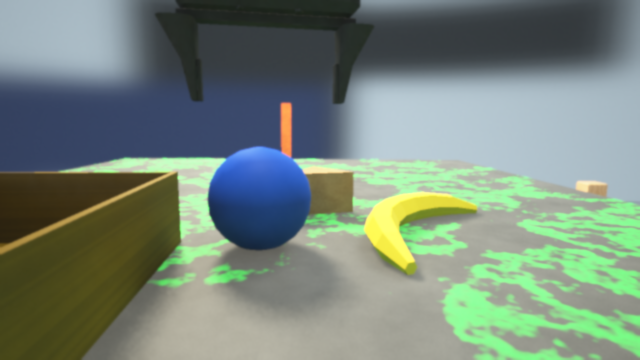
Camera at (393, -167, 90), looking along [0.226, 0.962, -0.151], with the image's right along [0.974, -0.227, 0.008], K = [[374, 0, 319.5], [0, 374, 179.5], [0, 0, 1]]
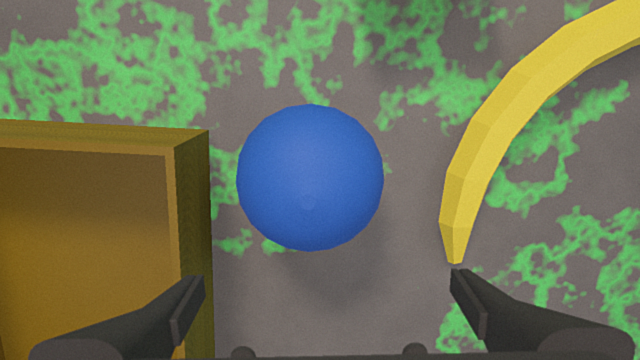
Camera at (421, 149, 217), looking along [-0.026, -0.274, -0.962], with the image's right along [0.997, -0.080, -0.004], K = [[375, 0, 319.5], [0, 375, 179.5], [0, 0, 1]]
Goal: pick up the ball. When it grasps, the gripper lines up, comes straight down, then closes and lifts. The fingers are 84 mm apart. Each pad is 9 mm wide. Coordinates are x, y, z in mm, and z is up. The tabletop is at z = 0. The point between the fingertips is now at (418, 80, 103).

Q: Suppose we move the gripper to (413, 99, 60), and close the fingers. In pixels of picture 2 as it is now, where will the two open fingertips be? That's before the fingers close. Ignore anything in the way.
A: (215, 194) and (406, 189)

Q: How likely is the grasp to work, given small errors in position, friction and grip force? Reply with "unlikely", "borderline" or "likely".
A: unlikely

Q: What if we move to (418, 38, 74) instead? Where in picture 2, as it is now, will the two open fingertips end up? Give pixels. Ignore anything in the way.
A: (239, 332) and (427, 328)
